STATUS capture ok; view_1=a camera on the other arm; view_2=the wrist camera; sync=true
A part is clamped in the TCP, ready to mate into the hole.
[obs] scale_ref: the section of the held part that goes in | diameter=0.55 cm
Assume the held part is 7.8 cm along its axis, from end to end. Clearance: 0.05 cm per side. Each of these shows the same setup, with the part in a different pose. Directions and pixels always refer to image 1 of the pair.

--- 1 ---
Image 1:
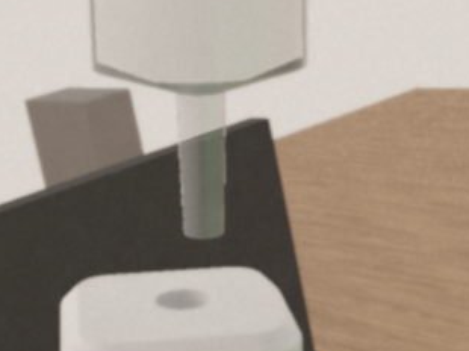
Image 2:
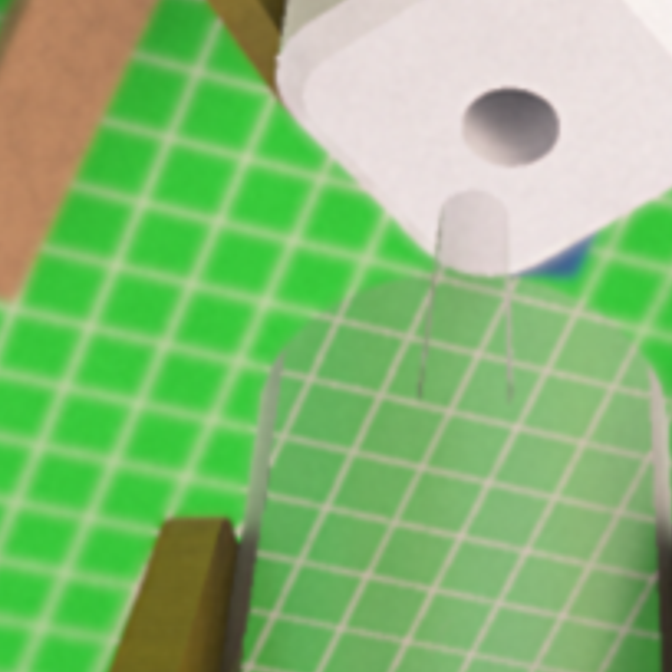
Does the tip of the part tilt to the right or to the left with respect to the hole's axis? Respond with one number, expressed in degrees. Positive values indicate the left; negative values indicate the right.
0
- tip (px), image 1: (203, 232)
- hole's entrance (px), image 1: (183, 299)
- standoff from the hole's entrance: 7.9 mm

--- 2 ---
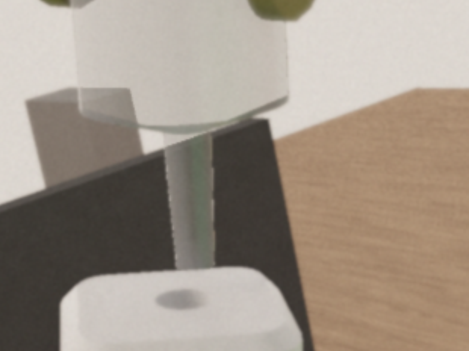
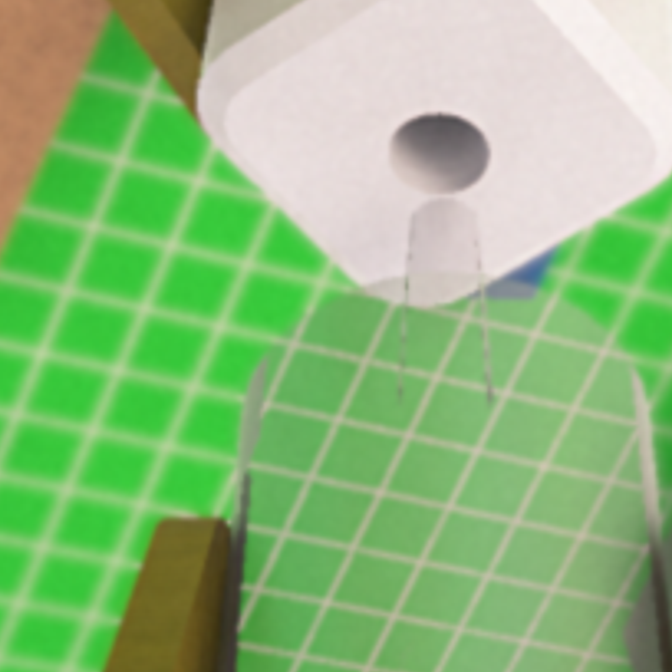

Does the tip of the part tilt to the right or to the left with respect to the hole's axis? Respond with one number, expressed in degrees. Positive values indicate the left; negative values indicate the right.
-2

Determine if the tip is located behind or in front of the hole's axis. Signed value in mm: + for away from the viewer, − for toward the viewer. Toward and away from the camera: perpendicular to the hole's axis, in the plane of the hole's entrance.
3.1
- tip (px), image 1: (195, 265)
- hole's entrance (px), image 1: (183, 299)
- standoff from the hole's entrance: 2.9 mm
